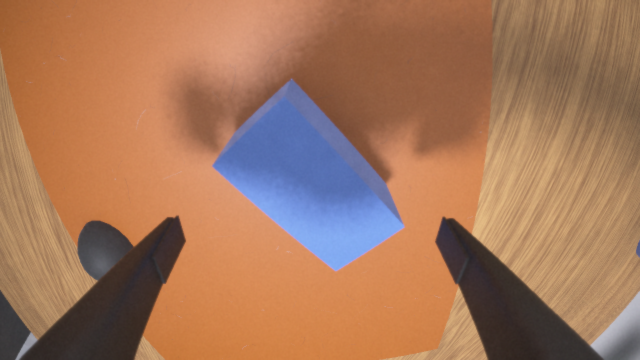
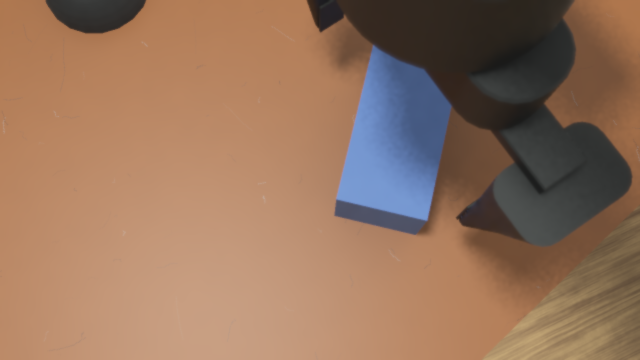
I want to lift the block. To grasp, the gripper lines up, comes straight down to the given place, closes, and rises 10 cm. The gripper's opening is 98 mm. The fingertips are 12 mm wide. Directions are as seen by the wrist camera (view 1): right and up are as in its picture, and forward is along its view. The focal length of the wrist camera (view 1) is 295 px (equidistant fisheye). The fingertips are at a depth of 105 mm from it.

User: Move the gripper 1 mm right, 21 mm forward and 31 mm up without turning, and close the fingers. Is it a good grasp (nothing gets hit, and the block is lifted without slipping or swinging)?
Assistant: Yes.

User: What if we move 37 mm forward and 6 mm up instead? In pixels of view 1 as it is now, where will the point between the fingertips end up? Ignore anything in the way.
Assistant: (312, 206)

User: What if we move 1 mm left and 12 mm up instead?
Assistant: (309, 198)

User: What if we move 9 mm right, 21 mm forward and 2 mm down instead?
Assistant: (331, 229)

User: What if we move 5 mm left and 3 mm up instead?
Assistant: (297, 224)
